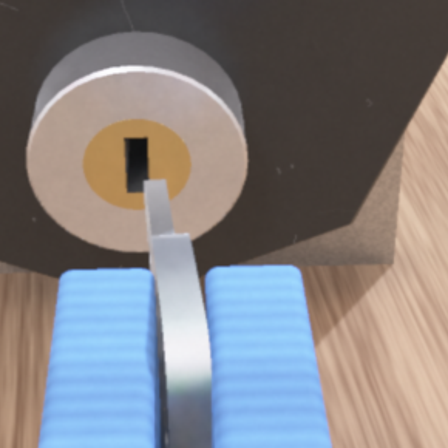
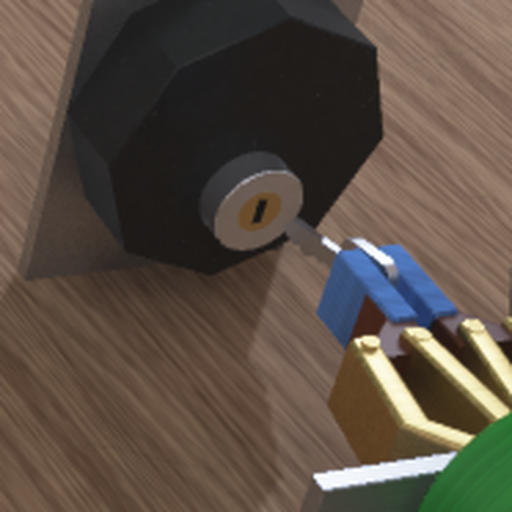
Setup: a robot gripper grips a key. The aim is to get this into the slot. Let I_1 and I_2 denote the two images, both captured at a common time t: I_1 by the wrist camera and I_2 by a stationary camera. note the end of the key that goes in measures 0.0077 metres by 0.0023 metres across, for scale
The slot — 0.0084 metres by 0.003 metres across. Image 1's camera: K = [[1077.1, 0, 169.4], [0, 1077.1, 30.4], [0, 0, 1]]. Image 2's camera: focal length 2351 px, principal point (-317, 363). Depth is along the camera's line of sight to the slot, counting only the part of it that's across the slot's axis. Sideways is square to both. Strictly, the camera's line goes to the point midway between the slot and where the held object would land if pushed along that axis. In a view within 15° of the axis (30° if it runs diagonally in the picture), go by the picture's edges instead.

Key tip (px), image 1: (154, 199)
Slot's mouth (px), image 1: (137, 165)
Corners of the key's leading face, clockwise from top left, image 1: (144, 190), (164, 189), (165, 207), (145, 208)
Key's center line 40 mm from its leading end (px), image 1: (185, 418)
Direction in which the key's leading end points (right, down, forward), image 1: [-0.08, -0.30, 0.95]
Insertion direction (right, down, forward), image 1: [-0.01, -0.45, 0.89]
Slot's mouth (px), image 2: (259, 211)
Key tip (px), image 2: (286, 226)
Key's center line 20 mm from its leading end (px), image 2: (329, 258)
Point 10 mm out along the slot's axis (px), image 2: (276, 232)
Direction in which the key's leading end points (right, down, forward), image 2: [-0.39, -0.49, 0.78]
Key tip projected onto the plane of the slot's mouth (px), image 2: (268, 204)
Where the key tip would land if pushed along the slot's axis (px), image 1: (155, 149)
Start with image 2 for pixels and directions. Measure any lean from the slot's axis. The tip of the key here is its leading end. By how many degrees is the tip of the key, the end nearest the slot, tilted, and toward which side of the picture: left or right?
9.4° to the left
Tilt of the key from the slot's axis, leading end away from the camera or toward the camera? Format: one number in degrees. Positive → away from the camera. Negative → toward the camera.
+3.7
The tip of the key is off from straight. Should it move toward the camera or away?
toward
